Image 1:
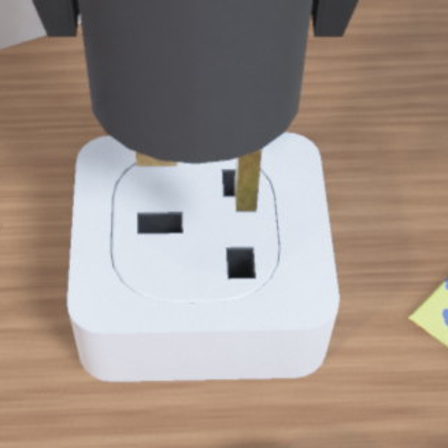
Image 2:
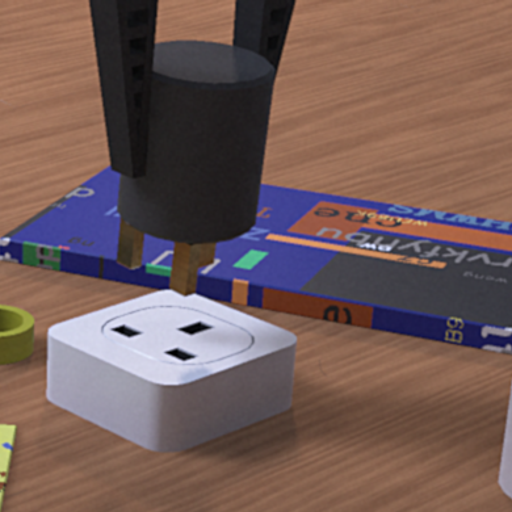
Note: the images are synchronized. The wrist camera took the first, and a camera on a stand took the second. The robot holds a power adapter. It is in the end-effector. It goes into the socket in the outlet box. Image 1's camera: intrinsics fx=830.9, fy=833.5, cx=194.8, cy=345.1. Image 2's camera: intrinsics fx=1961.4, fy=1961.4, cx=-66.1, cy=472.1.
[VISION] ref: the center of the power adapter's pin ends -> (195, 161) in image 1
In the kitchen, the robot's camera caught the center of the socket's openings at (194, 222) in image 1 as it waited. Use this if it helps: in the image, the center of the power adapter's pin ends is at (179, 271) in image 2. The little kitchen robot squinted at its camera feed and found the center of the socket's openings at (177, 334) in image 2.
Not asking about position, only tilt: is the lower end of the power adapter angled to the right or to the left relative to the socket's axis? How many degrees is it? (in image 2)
left, 3°

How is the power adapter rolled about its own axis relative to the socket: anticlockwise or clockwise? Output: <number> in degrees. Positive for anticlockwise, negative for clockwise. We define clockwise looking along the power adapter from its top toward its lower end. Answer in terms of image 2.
-1

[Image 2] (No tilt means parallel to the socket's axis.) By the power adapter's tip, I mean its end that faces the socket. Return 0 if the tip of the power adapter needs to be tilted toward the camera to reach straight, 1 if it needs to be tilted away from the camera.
0
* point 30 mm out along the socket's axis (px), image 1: (194, 119)
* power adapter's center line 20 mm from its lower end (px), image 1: (195, 76)
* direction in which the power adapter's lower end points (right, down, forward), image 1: [0.00, 0.57, 0.82]
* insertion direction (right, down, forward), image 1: [0.00, 0.51, 0.86]
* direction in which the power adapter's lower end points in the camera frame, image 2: [-0.04, 0.87, 0.50]
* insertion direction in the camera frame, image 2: [0.01, 0.89, 0.45]
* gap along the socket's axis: 19 mm
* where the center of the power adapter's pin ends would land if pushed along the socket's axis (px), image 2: (176, 334)
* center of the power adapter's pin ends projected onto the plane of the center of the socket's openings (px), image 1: (195, 223)

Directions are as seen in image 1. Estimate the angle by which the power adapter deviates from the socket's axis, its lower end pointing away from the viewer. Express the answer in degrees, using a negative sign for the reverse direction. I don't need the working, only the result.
-4

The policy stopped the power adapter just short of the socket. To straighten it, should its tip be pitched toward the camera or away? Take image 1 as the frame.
Its tip should be pitched away from the camera.

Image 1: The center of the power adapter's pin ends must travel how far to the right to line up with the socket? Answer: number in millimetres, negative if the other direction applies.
0
